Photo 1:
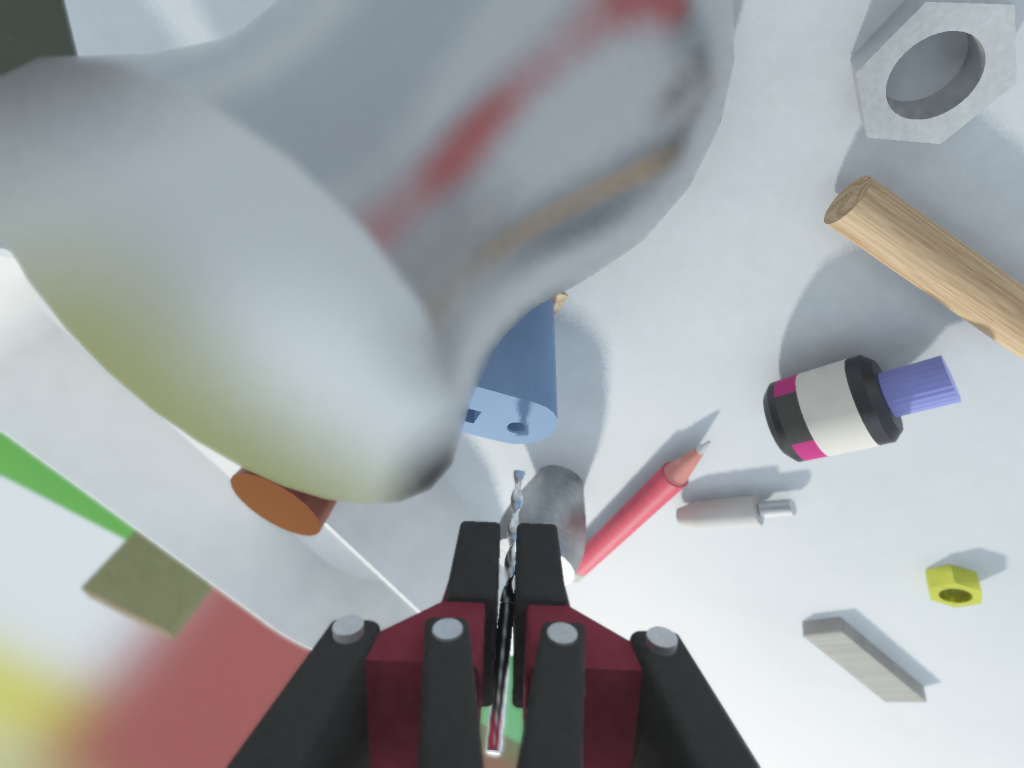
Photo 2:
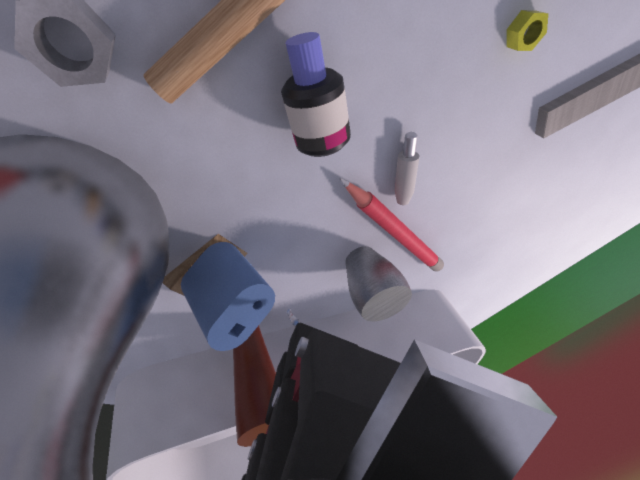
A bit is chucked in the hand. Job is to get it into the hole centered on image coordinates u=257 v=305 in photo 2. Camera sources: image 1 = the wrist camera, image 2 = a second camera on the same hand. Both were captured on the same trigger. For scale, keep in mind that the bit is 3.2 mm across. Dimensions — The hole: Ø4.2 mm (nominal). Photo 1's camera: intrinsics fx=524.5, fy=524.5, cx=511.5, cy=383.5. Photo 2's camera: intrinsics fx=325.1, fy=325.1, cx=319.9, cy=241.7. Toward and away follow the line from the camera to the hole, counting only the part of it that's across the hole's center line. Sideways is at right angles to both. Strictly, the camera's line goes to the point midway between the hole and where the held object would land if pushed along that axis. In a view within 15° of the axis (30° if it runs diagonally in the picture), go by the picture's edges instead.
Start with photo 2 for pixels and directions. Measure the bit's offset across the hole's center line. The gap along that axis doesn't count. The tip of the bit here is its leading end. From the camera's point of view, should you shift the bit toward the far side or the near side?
The near side
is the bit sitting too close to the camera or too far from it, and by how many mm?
too far from the camera, 8.4 mm
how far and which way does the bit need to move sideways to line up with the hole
8.1 mm left
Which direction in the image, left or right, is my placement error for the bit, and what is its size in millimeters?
Right, 8.1 mm
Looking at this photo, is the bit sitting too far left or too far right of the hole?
It's sitting too far right.
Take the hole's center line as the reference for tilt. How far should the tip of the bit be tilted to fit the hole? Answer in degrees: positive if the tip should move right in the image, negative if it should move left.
-5°
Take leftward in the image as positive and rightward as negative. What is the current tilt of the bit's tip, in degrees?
-5°
